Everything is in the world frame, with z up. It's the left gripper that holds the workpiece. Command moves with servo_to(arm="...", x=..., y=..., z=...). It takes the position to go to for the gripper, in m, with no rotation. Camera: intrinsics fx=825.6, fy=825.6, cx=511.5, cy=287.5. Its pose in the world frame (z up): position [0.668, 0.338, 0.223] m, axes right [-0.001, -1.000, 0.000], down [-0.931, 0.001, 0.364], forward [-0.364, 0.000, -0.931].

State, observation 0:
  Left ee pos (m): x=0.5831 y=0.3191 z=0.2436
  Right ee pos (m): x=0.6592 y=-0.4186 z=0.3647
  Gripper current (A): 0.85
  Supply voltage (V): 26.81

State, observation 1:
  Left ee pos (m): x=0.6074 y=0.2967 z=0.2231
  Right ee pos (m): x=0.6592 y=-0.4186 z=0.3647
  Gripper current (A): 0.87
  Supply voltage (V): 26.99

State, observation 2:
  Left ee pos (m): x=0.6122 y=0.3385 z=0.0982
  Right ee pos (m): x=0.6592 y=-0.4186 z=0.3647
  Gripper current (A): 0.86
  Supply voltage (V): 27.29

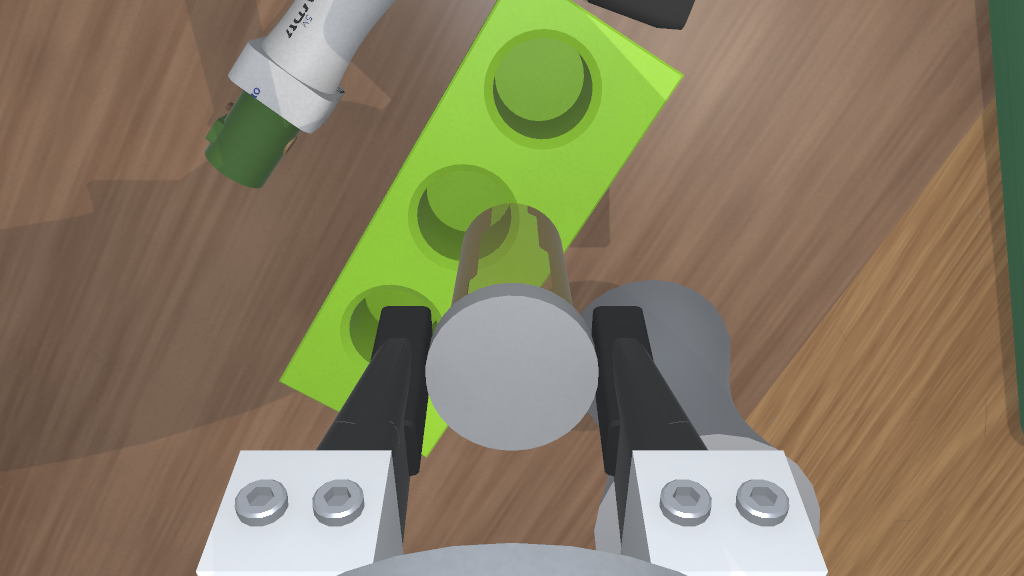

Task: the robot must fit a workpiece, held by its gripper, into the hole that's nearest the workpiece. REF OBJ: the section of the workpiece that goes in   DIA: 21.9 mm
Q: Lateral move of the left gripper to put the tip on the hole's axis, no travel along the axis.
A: servo_to(arm="left", x=0.6137, y=0.3500, z=0.0982)

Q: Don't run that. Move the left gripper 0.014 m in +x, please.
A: servo_to(arm="left", x=0.6262, y=0.3385, z=0.0982)

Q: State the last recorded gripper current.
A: 0.86 A

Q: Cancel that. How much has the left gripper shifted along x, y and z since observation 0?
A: x=0.0291 y=0.0194 z=-0.1454
